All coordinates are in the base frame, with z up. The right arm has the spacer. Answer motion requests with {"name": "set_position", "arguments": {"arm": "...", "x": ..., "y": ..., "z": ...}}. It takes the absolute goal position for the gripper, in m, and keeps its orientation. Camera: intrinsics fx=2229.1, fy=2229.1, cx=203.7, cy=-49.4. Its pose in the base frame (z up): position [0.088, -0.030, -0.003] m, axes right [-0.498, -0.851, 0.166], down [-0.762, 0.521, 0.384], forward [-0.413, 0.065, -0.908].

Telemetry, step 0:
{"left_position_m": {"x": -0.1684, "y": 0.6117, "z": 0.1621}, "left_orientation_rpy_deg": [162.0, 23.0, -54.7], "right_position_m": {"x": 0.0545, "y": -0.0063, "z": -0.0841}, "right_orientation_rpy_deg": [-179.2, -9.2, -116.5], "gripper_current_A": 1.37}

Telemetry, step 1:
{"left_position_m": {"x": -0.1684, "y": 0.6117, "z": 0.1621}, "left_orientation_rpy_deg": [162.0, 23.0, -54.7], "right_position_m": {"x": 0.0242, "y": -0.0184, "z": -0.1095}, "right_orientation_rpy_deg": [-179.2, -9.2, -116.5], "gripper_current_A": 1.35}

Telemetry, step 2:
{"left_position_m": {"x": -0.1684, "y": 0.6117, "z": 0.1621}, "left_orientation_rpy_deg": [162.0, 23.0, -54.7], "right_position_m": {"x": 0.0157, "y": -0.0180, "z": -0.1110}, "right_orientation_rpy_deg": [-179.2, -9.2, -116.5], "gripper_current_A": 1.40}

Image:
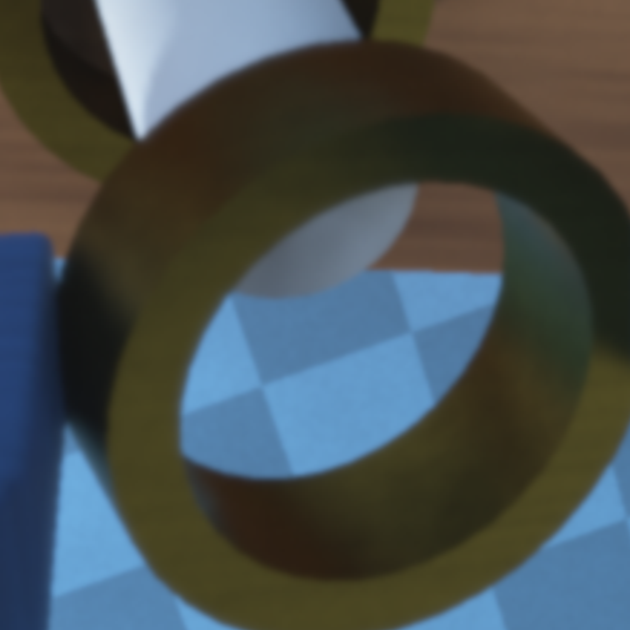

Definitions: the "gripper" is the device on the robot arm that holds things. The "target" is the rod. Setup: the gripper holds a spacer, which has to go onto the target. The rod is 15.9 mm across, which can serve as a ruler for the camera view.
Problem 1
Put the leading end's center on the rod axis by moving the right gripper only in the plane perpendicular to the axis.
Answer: {"name": "set_position", "arguments": {"arm": "right", "x": 0.0204, "y": -0.0200, "z": -0.1110}}

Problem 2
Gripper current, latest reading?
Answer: 1.40 A
